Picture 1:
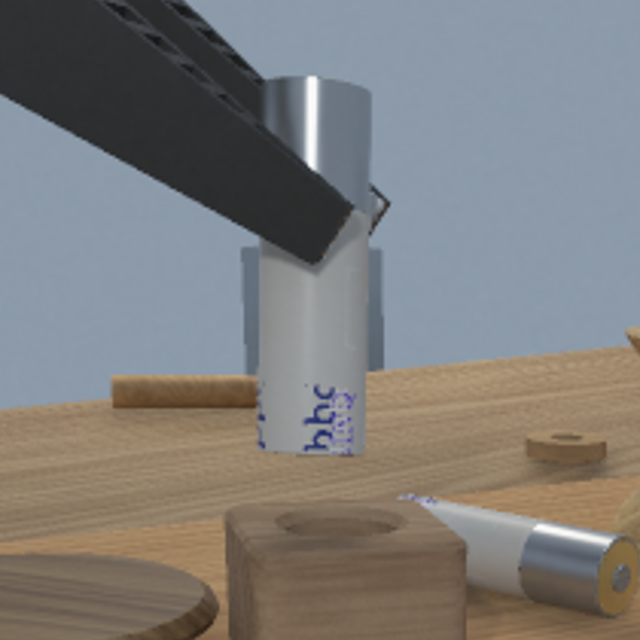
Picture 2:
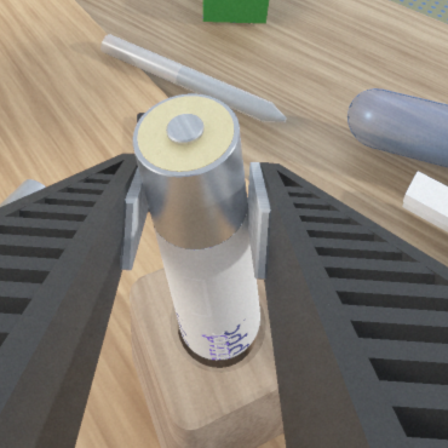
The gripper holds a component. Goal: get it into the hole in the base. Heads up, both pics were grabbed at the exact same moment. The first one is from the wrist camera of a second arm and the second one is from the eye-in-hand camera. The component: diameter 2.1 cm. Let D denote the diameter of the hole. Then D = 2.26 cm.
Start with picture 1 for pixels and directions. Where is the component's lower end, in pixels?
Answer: (311, 453)
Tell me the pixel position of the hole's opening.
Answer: (341, 521)
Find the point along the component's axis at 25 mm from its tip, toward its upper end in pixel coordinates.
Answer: (313, 326)
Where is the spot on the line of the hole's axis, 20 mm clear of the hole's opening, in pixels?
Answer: (339, 423)
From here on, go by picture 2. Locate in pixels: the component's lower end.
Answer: (219, 317)
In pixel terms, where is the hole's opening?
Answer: (218, 320)
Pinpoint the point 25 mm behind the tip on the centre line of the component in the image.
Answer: (209, 262)
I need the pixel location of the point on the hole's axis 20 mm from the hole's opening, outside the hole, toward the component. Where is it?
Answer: (222, 281)
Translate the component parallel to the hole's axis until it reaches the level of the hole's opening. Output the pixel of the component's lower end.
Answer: (216, 342)
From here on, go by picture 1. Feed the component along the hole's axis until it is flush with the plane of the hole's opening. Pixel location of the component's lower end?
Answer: (313, 519)
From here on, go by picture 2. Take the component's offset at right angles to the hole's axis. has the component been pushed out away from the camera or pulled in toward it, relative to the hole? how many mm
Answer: pulled in toward the camera, 5.9 mm
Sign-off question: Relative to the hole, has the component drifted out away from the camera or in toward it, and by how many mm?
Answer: In toward the camera, 5.9 mm
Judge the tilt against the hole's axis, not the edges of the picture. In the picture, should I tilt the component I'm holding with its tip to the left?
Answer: Yes
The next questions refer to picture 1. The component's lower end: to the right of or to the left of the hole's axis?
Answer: left
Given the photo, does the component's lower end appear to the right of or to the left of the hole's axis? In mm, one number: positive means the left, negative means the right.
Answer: +5.7
